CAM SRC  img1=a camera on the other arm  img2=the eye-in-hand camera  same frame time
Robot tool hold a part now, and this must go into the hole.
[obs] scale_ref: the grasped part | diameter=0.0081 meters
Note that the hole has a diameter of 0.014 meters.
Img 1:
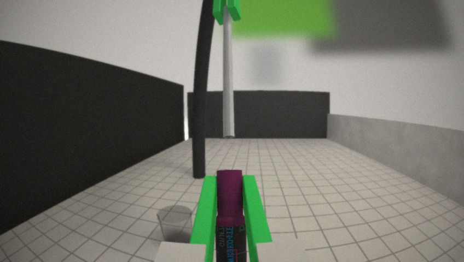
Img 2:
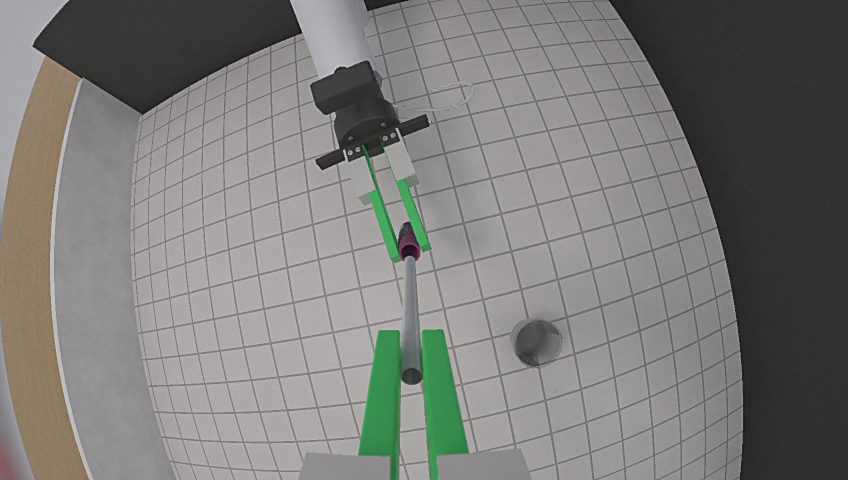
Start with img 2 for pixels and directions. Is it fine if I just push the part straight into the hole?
Yes. It's lined up and straight, so guide it straight in.
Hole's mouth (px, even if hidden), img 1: (229, 170)
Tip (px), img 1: (228, 136)
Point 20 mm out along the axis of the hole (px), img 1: (228, 143)
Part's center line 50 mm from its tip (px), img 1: (227, 78)
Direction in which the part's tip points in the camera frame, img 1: [0.02, 0.96, -0.28]
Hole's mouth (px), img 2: (409, 252)
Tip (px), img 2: (409, 261)
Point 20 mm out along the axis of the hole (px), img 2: (409, 259)
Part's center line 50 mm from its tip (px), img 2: (410, 283)
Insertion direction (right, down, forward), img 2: [-0.04, -0.22, 0.98]
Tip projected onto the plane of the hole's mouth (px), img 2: (409, 252)
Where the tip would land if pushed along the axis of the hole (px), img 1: (229, 170)
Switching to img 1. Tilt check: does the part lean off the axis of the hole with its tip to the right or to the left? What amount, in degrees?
0°
